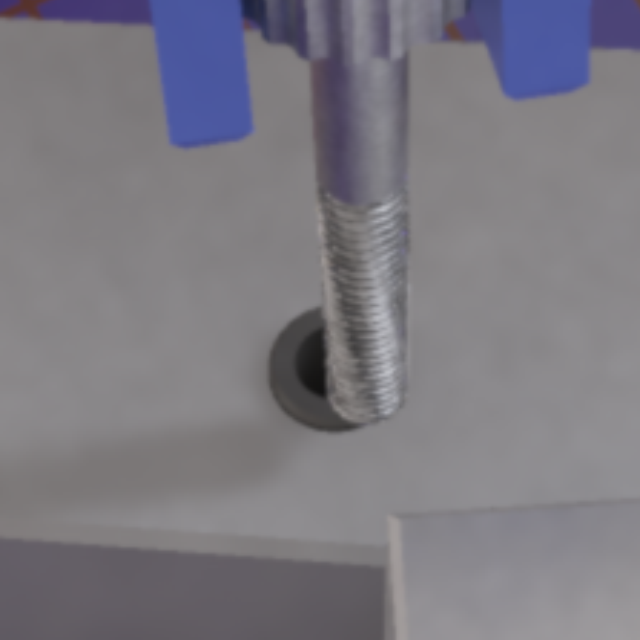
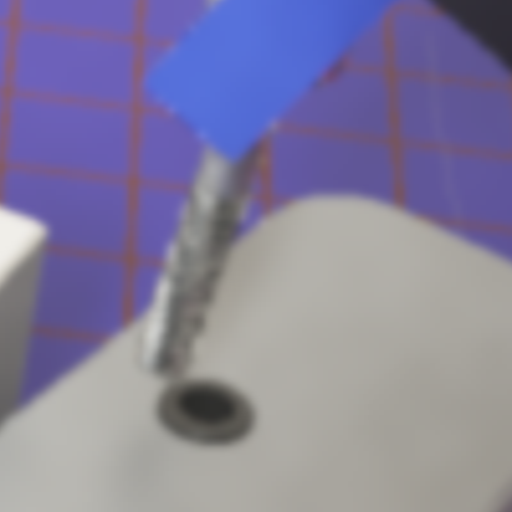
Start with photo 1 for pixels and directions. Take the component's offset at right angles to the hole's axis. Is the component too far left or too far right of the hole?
right
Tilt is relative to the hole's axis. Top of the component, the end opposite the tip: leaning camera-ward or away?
Away
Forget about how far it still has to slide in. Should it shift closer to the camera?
No
